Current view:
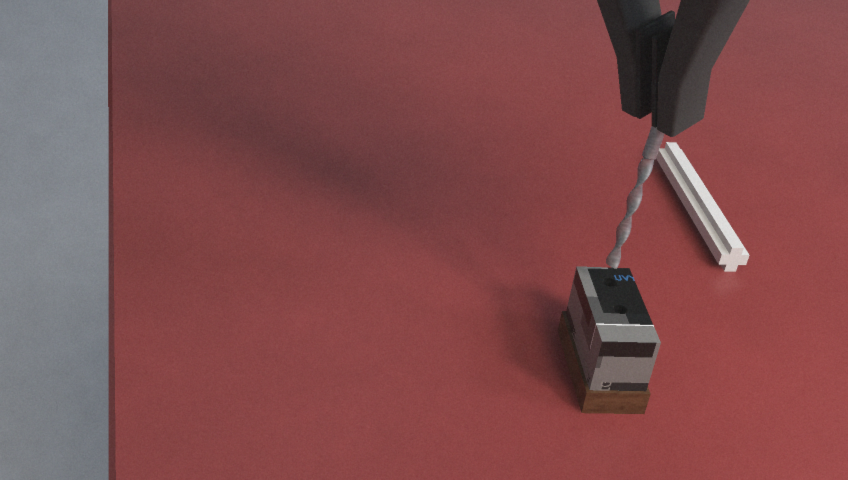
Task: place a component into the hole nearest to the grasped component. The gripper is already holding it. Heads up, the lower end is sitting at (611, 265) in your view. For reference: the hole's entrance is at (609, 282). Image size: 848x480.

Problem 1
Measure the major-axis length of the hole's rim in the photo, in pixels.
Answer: 15 px
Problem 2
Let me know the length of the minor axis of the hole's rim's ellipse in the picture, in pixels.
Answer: 8 px
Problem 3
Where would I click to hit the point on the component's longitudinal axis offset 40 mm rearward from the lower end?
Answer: (651, 147)
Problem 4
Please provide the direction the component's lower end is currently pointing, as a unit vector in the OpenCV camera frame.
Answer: [-0.21, 0.87, 0.45]
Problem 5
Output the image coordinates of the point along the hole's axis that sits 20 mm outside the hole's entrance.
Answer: (623, 229)
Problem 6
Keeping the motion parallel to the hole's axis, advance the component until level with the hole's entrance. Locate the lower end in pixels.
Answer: (606, 284)
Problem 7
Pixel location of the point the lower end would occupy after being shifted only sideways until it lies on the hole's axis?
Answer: (614, 262)
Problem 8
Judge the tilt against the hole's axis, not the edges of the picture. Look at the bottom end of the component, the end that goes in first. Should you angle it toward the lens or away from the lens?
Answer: away
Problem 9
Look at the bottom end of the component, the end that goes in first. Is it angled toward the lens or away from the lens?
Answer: toward
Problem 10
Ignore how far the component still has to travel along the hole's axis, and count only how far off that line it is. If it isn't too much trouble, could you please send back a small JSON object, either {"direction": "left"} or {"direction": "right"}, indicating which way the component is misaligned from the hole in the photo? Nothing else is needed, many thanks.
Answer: {"direction": "left"}
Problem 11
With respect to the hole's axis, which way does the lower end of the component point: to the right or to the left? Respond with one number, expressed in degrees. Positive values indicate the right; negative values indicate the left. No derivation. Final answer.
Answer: -4
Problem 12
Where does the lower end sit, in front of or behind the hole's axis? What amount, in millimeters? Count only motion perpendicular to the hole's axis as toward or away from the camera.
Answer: In front, 1.9 mm
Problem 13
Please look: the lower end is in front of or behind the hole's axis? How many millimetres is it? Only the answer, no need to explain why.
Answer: In front, 1.9 mm
